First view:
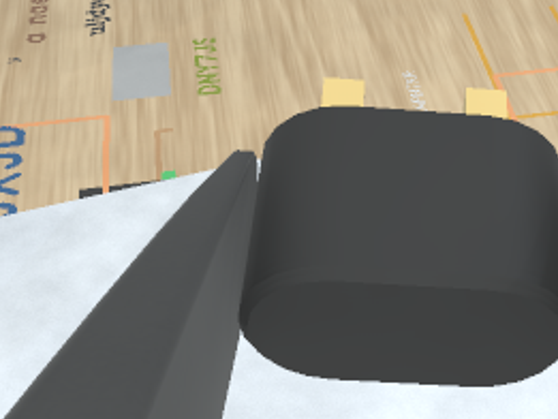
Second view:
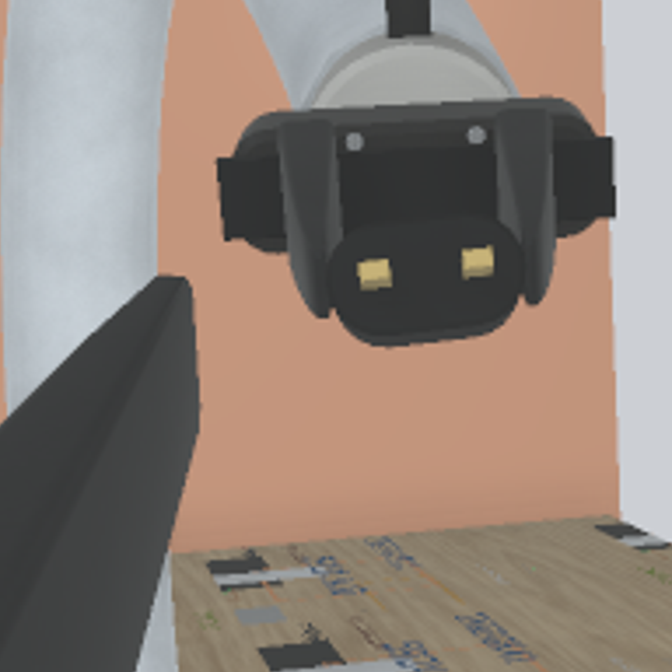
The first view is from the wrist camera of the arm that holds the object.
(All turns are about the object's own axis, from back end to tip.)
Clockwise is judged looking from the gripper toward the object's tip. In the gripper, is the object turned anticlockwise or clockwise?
clockwise
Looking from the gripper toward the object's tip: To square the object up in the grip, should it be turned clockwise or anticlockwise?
anticlockwise
